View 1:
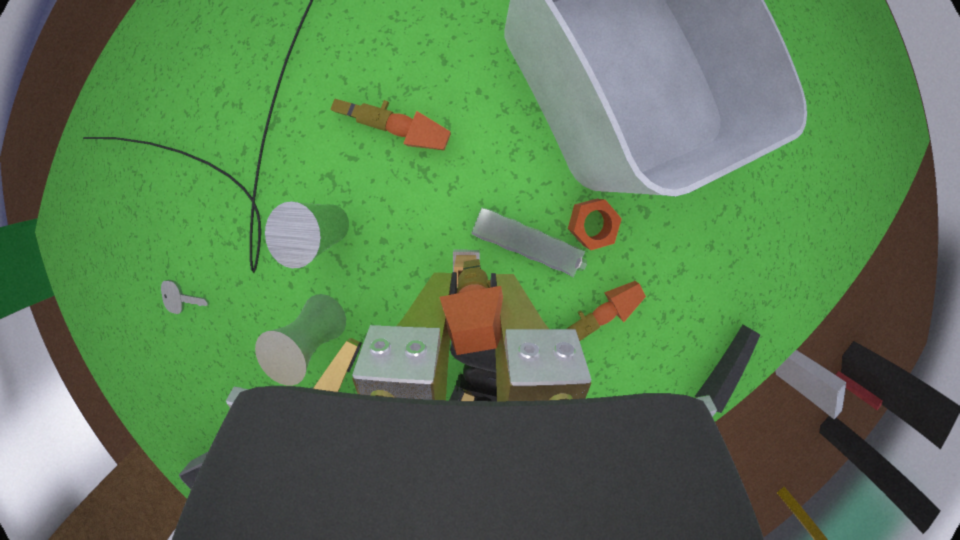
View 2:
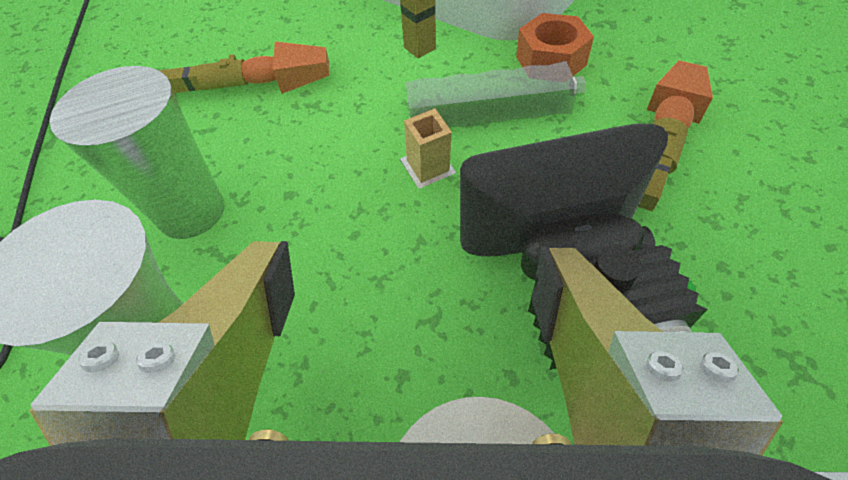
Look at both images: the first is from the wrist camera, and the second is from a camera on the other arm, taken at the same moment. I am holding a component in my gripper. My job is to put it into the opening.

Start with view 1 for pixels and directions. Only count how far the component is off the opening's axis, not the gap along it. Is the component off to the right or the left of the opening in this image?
The right

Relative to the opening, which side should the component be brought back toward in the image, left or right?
Left

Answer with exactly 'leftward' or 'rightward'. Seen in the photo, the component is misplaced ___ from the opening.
rightward

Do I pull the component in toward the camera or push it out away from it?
Push it out away from the camera, 13 mm.

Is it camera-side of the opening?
Yes.

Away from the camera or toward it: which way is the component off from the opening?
toward

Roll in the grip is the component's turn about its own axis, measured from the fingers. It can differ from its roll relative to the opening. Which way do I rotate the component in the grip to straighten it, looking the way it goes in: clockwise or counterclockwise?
clockwise

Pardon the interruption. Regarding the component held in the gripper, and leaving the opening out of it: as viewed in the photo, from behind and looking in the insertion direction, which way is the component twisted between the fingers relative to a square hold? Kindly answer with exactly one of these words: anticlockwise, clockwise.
anticlockwise

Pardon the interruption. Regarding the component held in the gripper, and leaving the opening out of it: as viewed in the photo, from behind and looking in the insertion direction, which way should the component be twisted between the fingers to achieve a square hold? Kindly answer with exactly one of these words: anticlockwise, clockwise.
clockwise

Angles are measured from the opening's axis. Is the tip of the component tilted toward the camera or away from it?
away

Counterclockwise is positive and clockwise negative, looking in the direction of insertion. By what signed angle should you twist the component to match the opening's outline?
-12°

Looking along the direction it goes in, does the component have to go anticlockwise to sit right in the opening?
No
